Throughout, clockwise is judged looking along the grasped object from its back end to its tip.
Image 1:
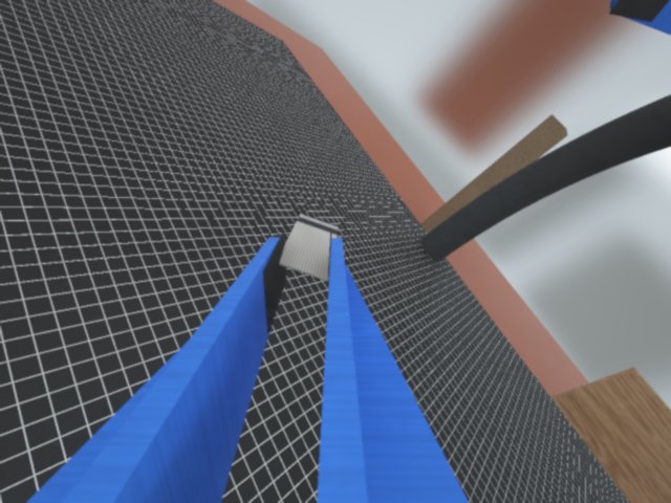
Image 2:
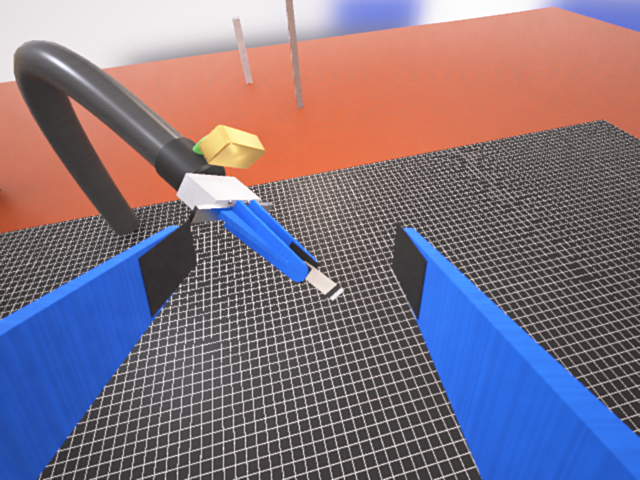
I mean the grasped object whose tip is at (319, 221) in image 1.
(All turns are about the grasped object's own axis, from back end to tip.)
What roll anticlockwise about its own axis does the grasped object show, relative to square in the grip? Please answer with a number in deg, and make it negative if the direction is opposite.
-19

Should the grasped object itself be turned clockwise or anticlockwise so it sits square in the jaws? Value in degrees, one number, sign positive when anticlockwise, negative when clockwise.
19
